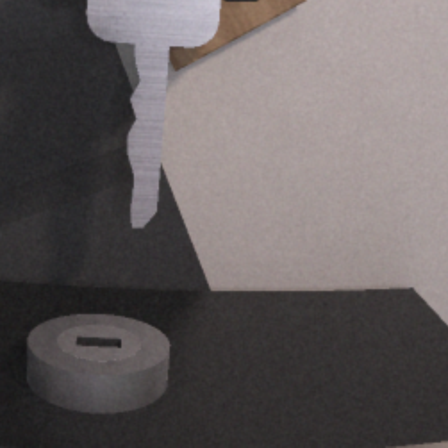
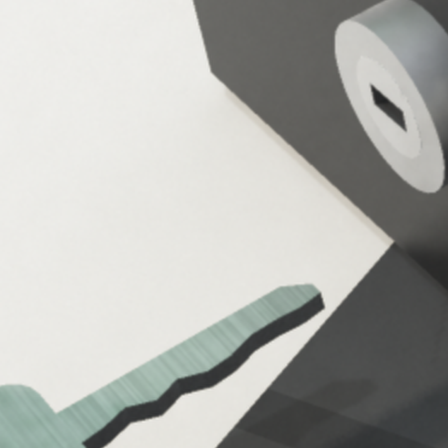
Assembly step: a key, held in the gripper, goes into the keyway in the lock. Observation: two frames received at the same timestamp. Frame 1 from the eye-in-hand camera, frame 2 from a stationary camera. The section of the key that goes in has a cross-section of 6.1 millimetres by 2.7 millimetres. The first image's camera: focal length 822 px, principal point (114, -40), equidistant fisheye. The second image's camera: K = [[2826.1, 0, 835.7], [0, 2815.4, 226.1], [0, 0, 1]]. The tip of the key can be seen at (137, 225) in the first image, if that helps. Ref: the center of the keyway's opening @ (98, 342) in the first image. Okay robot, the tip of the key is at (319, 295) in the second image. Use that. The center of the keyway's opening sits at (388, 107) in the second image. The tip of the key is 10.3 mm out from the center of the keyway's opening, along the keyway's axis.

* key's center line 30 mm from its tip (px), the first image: (150, 52)
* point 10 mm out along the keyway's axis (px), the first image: (102, 280)
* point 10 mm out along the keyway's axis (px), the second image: (309, 149)
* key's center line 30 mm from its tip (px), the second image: (82, 431)
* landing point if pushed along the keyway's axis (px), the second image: (396, 253)
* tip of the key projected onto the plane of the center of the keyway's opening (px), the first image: (133, 280)

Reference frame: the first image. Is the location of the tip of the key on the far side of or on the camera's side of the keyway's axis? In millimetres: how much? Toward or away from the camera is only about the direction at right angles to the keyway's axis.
far side, 25.6 mm

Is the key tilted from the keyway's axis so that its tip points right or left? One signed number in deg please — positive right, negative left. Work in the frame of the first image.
-1

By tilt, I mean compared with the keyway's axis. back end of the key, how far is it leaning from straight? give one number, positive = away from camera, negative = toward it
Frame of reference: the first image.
+2°

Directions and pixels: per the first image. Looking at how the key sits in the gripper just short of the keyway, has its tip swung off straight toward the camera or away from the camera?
Its tip has swung 2° toward the camera.

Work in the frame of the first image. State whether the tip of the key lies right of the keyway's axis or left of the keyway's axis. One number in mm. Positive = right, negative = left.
4.9
